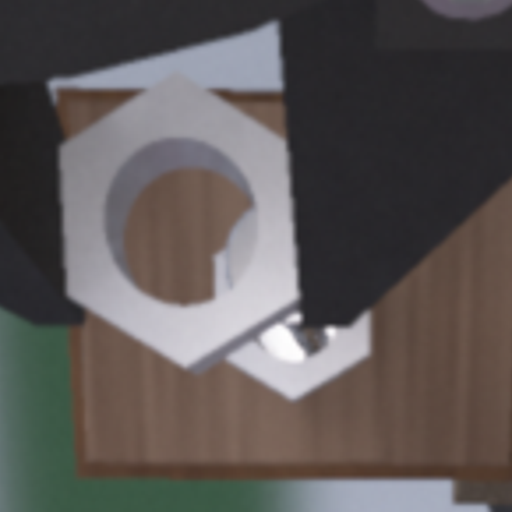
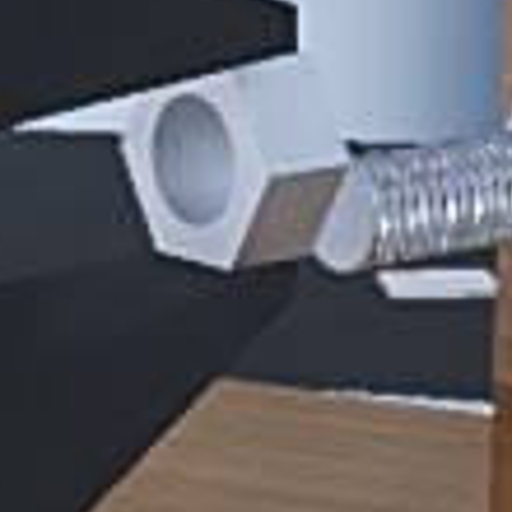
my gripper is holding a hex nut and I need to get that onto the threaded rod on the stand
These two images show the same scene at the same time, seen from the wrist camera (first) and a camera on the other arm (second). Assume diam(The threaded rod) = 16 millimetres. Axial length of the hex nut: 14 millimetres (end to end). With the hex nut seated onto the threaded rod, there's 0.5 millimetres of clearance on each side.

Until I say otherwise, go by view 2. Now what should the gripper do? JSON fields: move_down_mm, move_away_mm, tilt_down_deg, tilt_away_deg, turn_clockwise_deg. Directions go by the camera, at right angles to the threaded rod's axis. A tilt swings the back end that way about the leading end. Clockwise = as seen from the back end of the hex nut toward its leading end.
{"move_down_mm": 10.1, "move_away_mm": 2.8, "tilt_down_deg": 0, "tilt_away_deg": 0, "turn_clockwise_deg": 0}
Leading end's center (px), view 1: (194, 244)
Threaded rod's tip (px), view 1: (284, 262)
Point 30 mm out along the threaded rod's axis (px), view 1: (275, 217)
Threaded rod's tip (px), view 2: (337, 216)
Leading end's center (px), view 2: (274, 148)
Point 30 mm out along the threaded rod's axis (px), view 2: (160, 247)
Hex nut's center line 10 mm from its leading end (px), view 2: (214, 157)
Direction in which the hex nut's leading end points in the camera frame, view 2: [0.79, -0.18, 0.58]
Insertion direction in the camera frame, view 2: [0.79, -0.18, 0.58]
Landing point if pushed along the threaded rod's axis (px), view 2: (339, 138)
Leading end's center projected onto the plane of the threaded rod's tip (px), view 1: (203, 260)
